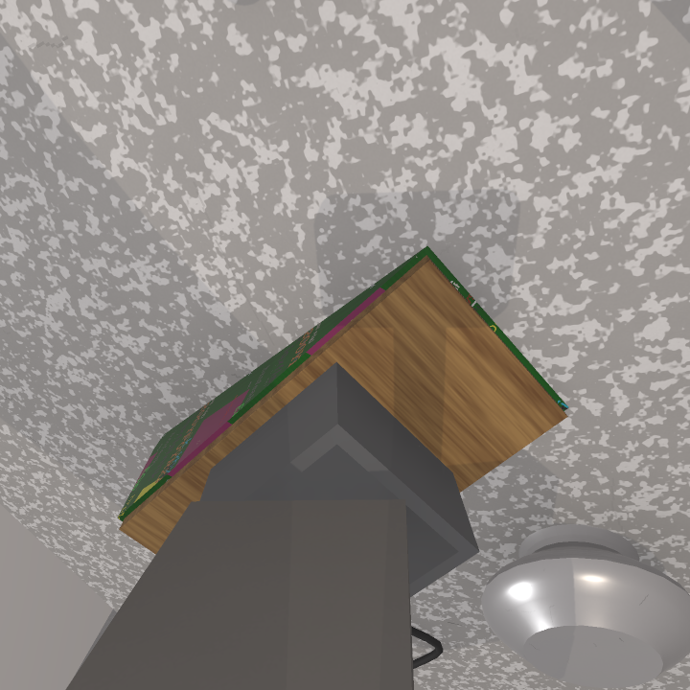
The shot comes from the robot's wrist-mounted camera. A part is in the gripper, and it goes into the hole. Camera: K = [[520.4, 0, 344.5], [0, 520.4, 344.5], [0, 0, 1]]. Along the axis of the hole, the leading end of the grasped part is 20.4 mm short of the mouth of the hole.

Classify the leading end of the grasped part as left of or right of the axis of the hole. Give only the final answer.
Left
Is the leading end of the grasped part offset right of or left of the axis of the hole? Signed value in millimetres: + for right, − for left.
-7.0
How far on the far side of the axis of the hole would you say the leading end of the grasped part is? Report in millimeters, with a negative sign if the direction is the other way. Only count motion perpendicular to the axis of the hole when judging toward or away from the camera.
-7.3
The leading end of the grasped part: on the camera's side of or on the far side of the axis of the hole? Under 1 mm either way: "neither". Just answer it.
Camera's side
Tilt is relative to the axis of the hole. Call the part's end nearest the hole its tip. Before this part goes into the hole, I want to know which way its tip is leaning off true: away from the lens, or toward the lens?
Away from the lens
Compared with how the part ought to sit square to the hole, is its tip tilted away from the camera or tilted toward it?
Away from the camera
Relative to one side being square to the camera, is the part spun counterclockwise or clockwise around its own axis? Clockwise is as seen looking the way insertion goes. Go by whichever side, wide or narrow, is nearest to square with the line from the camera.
Counterclockwise
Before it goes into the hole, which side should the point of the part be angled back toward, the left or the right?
It should be angled back toward the left.
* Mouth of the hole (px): (333, 550)
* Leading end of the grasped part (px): (306, 590)
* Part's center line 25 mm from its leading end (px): (286, 679)
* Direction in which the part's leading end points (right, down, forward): [0.09, -0.28, 0.96]
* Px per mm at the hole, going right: 3.4
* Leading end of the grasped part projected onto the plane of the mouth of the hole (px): (309, 530)
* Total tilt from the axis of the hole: 10°
